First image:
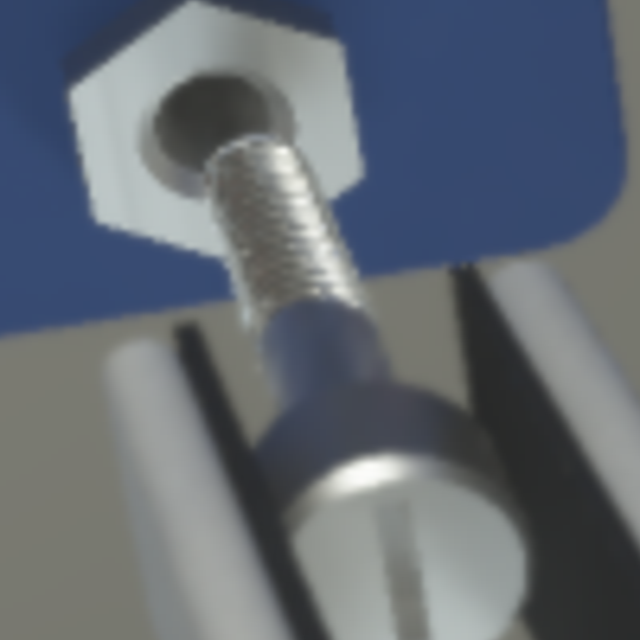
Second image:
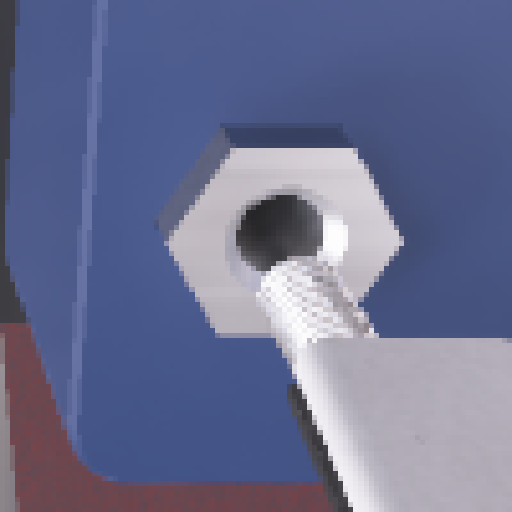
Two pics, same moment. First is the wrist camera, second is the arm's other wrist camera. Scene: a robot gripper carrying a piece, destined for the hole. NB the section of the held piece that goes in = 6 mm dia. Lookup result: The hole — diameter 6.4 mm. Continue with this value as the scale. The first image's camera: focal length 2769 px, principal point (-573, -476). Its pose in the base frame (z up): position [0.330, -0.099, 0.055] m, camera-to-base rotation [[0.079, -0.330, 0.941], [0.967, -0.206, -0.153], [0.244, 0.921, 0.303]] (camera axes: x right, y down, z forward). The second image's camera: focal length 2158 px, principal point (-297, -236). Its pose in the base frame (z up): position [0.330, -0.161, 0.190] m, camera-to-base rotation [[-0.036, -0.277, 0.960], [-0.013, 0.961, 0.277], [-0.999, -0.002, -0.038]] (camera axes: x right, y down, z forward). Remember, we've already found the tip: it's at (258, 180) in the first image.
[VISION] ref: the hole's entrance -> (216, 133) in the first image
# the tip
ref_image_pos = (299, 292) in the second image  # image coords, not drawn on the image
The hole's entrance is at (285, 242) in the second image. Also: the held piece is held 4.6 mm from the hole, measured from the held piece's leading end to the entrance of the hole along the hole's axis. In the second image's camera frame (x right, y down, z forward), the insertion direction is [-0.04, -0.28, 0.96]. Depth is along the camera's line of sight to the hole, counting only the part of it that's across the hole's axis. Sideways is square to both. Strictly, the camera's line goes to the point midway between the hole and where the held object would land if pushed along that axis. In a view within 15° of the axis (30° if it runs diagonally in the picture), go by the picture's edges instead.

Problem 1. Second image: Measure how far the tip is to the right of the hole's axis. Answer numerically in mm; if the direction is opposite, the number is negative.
-0.9
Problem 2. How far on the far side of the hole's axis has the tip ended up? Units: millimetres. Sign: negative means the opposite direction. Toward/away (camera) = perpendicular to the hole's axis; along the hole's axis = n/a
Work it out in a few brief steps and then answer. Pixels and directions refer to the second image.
The second image: tip at (299, 292), hole at (285, 242)
The first image: tip at (258, 180), hole at (216, 133)
Let g be the gap along the axis, d the offset away from the second image's camera, and s the offset to the right in the second image
s ≈ -0.9 mm
In the second image it looks 3.3 mm out along the axis: 0.54 g + 0.84 d = 3.3
In the first image it looks 2.9 mm out along the axis: 0.55 g - 0.35 d - 0.76 s = 2.9
Solving: g = 4.6 mm, d = 0.9 mm
Final answer: 0.9
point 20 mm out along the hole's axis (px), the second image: (380, 401)
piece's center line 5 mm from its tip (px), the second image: (321, 331)
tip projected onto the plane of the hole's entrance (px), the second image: (279, 259)
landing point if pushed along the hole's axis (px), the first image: (241, 134)
